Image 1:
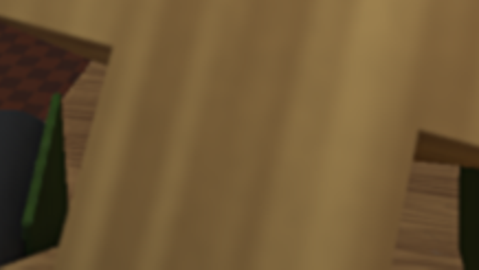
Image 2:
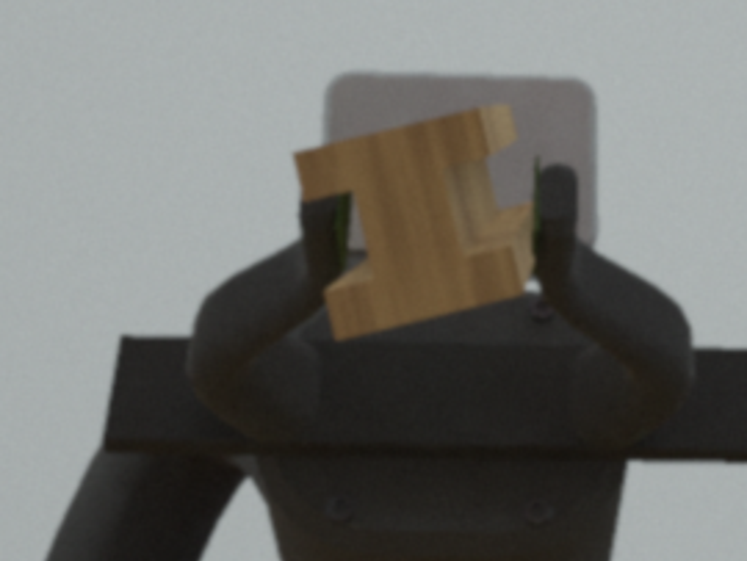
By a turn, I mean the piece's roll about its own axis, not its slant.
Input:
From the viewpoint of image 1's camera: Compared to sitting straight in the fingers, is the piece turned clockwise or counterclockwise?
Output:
Clockwise
